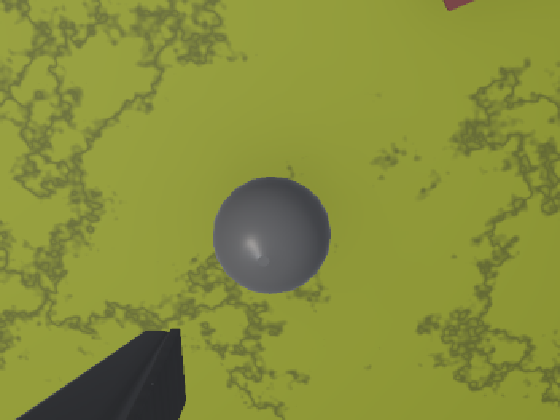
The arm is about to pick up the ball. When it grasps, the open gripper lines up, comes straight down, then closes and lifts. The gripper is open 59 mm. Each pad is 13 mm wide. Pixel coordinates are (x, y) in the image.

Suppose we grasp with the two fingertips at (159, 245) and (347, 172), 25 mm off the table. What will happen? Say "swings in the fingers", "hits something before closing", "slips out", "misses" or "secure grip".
slips out
